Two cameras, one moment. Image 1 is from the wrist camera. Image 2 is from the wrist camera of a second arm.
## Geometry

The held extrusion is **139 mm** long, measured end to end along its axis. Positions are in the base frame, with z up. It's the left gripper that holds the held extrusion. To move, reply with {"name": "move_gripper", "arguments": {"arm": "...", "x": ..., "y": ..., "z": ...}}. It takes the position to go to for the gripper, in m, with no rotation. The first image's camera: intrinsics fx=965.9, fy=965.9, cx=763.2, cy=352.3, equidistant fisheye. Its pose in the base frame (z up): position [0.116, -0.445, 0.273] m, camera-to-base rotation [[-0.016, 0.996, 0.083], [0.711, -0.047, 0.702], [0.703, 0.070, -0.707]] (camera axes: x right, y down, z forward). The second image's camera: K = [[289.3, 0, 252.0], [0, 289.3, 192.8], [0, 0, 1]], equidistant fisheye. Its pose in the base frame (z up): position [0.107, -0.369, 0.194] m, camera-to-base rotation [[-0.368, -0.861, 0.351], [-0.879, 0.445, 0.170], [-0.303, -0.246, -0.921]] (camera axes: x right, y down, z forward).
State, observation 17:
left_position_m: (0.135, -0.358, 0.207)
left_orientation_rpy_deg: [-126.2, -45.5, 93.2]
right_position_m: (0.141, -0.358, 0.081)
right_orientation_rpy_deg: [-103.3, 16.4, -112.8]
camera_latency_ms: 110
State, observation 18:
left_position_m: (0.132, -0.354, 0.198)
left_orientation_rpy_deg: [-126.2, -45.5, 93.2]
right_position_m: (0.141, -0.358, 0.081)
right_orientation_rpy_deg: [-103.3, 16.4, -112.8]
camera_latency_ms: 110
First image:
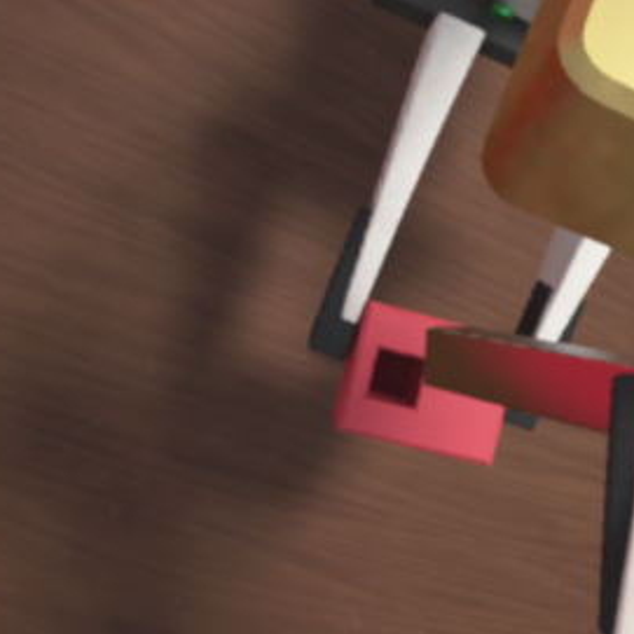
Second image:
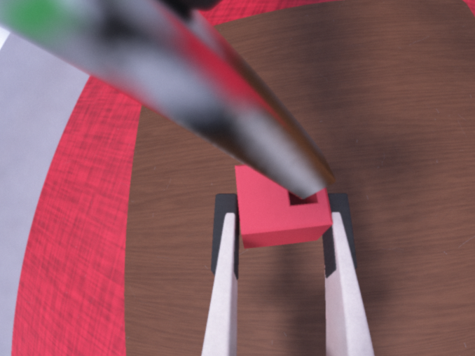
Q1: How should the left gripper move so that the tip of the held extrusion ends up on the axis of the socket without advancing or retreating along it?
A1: {"name": "move_gripper", "arguments": {"arm": "left", "x": 0.139, "y": -0.360, "z": 0.196}}

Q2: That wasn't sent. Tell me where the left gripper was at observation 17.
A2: (0.135, -0.358, 0.207)

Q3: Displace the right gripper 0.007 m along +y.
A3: {"name": "move_gripper", "arguments": {"arm": "right", "x": 0.141, "y": -0.351, "z": 0.081}}
